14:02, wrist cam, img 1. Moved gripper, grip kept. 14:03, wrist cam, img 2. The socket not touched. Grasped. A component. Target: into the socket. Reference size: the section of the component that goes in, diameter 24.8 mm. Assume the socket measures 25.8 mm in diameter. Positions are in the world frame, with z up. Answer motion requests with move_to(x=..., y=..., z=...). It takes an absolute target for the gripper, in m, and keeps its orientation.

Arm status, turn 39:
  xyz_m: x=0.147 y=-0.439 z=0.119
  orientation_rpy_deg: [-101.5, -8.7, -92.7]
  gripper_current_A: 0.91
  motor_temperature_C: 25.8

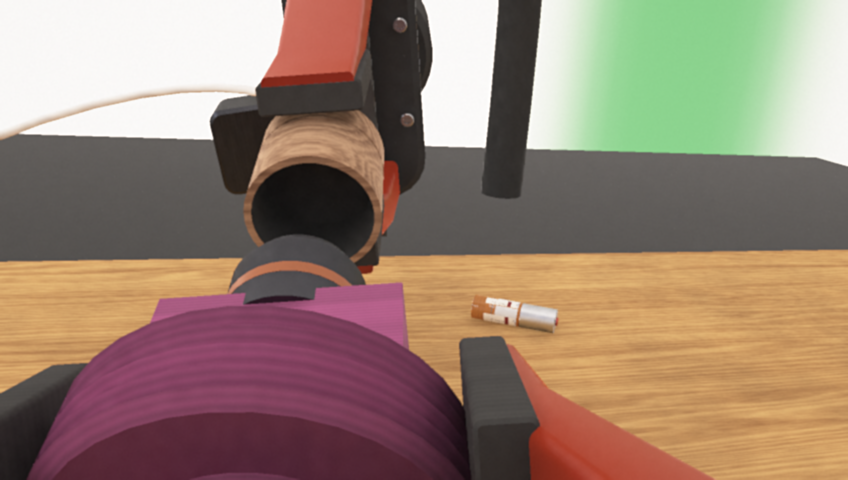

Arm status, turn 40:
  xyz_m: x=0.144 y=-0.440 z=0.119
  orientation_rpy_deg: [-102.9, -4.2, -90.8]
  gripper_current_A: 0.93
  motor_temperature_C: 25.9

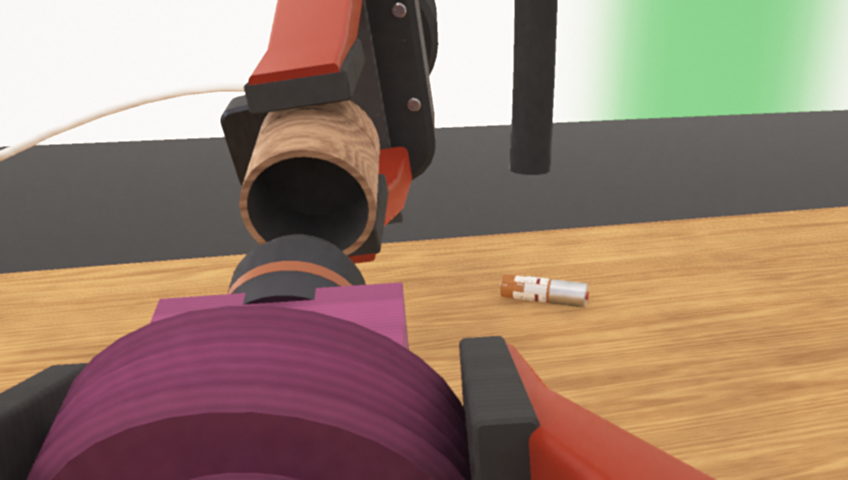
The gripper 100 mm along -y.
move_to(x=0.144, y=-0.540, z=0.119)
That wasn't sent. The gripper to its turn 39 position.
move_to(x=0.147, y=-0.439, z=0.119)
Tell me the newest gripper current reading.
0.93 A
